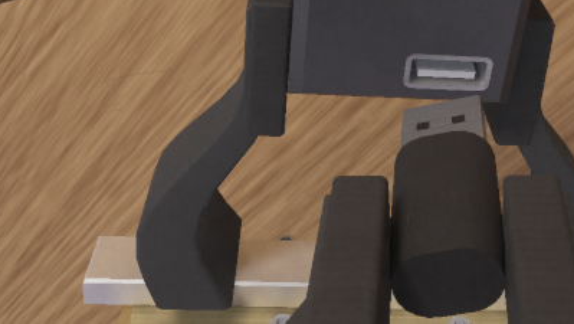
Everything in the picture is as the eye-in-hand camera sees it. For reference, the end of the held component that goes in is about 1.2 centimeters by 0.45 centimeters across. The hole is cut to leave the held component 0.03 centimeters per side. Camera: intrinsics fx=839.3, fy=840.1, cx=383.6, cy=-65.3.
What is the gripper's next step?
Tilt the held component's rear end 5.3° right and 8.4° farther from the camera, pivoting on its tip. Turn it 20.9° clockwise, as seen from its rear end. Shift the held component 2.0 mm right and 1.3 mm farther from the camera. Then guide it straight in.
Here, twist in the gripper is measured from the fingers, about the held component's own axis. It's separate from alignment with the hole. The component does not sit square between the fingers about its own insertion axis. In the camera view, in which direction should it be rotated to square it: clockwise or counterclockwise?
Clockwise
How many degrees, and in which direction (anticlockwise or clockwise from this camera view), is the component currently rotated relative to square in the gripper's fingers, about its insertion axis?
12.1°, anticlockwise
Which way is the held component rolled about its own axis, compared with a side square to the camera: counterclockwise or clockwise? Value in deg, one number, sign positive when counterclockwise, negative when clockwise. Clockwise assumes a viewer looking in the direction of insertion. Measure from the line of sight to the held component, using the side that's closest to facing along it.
12.1
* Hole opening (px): [447, 72]
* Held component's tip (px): [443, 113]
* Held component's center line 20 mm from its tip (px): [445, 199]
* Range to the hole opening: 14.1 cm
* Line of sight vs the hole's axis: 38.6°
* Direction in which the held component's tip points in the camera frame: [0.05, -0.36, 0.93]
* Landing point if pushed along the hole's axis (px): [435, 68]
